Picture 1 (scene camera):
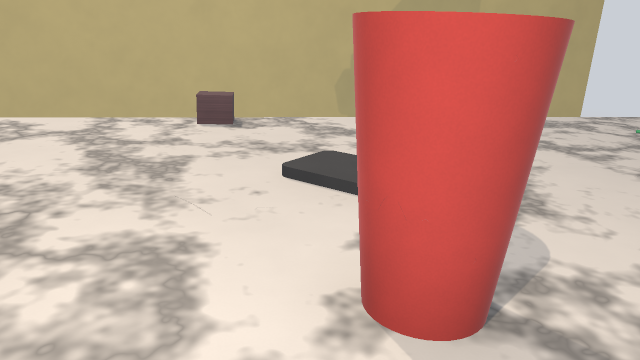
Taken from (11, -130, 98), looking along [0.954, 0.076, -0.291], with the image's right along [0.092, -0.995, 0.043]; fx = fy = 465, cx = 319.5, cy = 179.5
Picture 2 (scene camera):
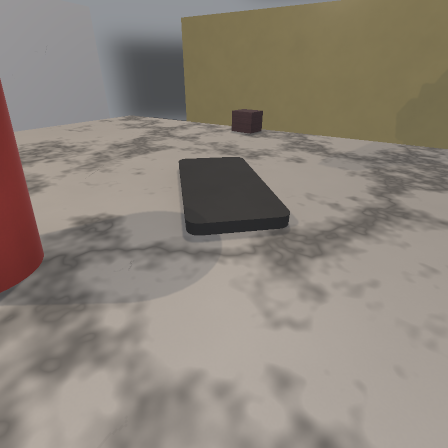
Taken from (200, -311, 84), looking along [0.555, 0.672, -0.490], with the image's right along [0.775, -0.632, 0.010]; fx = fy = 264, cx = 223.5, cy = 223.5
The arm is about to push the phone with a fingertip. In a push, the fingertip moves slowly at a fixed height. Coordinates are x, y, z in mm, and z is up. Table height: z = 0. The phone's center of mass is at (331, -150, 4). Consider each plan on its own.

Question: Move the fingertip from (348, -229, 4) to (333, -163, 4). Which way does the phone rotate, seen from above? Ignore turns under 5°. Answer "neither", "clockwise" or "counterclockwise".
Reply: clockwise

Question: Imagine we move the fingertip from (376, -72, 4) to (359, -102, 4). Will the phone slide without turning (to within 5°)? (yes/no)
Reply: yes

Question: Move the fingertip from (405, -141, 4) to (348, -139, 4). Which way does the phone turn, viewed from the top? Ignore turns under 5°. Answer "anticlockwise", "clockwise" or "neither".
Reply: anticlockwise

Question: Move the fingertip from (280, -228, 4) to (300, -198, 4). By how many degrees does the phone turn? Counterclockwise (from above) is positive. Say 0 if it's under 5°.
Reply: 0

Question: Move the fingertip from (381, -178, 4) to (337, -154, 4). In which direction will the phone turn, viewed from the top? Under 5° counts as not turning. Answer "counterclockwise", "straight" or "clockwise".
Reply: straight

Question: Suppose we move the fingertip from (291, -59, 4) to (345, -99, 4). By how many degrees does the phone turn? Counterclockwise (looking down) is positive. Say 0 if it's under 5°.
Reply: -21

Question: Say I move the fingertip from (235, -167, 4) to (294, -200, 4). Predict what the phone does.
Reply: It slides, and turns counterclockwise by about 25° (seen from above).

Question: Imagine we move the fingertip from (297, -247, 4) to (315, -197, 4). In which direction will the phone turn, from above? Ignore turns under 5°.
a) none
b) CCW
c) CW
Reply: a

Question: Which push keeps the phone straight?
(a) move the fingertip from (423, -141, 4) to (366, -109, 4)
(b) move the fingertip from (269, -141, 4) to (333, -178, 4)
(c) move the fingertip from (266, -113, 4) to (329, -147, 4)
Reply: (c)

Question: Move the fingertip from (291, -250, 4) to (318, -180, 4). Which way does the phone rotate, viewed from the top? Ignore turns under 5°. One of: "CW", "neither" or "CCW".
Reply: neither
